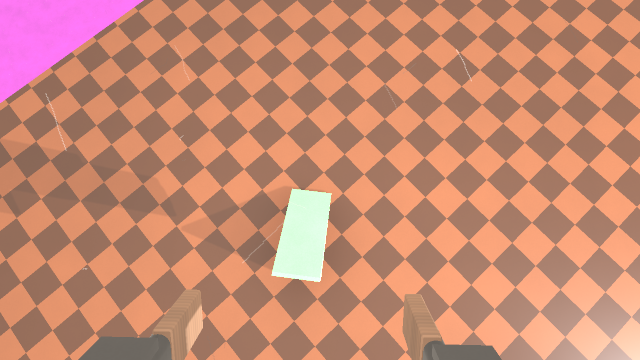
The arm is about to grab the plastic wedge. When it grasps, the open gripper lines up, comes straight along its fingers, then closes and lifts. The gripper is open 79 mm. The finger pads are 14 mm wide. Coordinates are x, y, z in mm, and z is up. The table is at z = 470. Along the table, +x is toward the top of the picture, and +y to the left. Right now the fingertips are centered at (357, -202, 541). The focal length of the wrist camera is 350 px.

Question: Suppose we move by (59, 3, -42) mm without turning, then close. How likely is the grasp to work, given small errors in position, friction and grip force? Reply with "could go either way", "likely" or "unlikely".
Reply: unlikely
